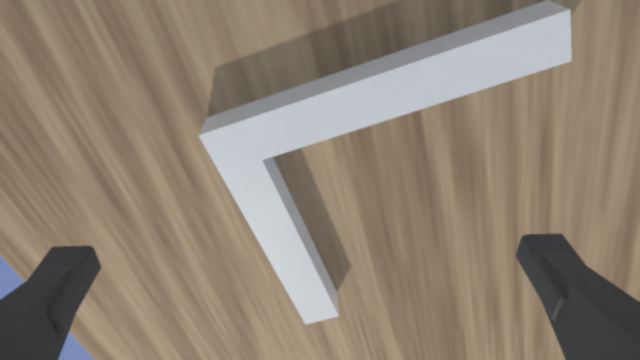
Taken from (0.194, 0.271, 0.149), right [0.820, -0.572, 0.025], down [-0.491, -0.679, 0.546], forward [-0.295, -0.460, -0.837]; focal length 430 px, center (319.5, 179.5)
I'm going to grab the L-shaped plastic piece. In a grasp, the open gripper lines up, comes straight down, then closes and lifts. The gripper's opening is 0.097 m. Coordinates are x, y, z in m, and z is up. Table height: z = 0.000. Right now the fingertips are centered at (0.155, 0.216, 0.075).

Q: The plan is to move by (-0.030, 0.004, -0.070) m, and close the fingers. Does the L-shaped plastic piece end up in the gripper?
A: Yes.

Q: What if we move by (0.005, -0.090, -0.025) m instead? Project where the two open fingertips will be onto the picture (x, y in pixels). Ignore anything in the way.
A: (331, 348) and (590, 341)

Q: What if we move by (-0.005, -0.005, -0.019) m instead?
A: (130, 228) and (480, 219)

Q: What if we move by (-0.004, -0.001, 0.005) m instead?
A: (78, 283) and (509, 271)

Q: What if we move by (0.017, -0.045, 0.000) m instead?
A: (280, 329) and (639, 319)
